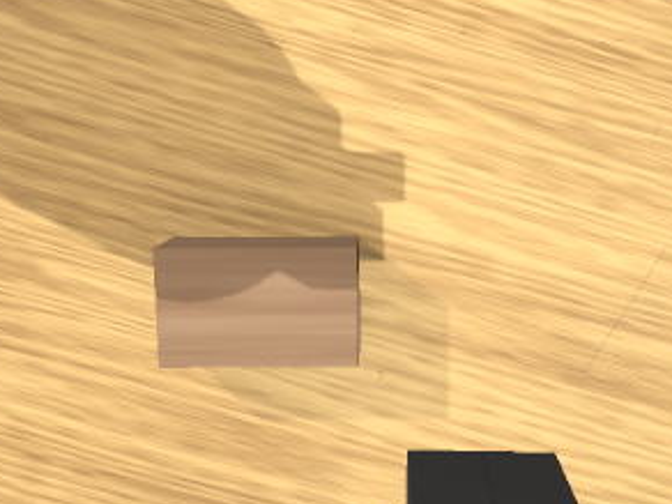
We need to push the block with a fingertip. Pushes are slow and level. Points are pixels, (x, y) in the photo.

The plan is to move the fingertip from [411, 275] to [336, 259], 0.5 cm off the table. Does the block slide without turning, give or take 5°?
No
